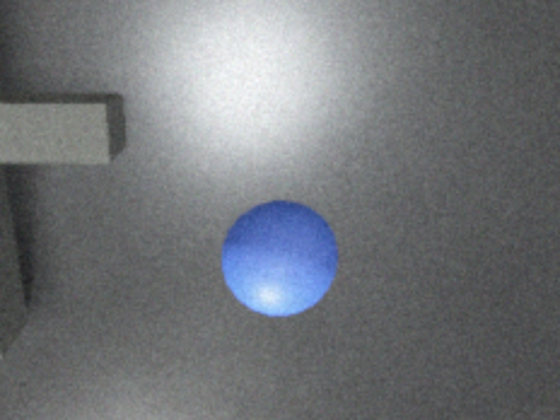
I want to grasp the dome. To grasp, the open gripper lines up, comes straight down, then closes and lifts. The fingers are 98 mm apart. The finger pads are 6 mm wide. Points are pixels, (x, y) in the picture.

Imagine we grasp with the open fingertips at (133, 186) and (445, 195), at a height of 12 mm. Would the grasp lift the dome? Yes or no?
No
